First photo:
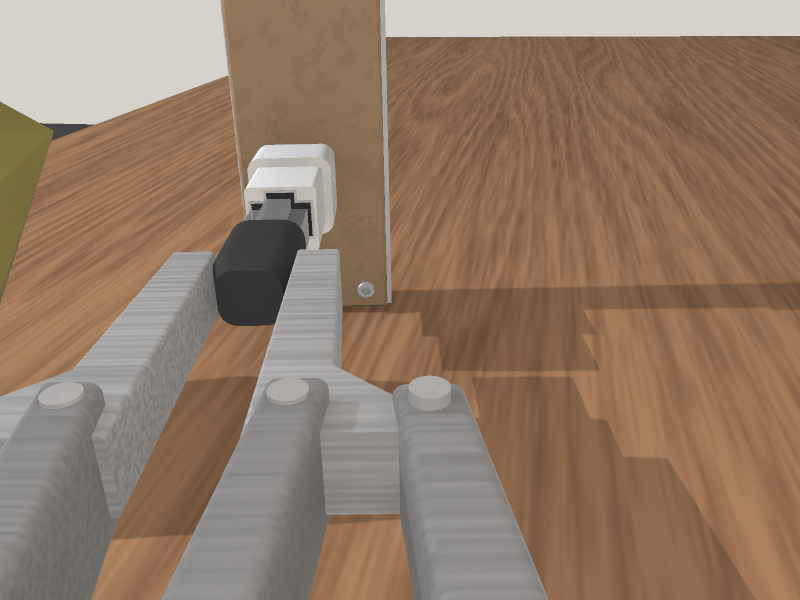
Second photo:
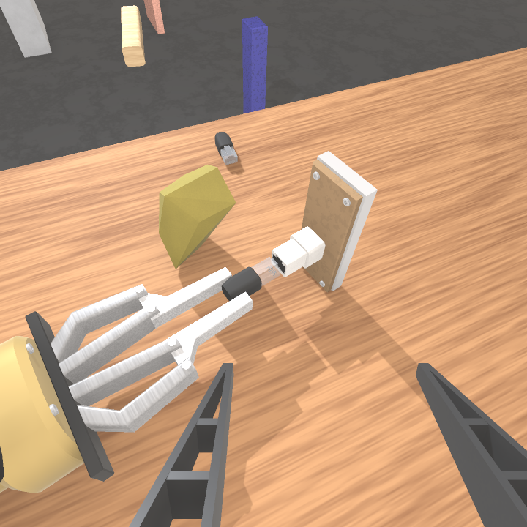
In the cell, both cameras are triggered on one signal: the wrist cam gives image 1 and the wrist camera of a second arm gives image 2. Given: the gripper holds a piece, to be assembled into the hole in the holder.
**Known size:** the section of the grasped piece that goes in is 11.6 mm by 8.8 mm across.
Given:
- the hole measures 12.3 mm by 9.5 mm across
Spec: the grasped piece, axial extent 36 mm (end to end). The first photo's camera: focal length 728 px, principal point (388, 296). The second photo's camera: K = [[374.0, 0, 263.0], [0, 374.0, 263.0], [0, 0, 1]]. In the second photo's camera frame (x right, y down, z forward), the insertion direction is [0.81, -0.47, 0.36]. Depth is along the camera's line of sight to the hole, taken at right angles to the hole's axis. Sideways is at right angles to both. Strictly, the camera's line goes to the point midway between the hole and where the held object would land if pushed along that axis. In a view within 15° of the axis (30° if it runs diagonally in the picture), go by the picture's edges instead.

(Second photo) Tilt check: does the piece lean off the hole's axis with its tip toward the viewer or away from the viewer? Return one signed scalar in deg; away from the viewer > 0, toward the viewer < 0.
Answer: 0
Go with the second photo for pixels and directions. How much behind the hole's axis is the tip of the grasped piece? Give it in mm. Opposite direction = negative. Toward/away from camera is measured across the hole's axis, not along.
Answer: 0.0
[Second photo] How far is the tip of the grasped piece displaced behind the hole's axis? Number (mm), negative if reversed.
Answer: 0.0
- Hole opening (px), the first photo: (282, 219)
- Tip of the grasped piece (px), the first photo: (280, 224)
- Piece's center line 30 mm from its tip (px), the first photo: (255, 283)
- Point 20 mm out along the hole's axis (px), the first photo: (268, 255)
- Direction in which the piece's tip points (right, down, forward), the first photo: [0.00, -0.42, 0.91]
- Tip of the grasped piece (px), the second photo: (275, 265)
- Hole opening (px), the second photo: (278, 263)
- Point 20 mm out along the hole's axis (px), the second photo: (252, 279)
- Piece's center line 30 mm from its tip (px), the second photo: (234, 289)
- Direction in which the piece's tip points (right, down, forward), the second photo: [0.81, -0.47, 0.35]
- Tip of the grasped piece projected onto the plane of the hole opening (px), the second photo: (278, 263)
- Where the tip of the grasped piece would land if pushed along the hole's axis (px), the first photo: (282, 219)
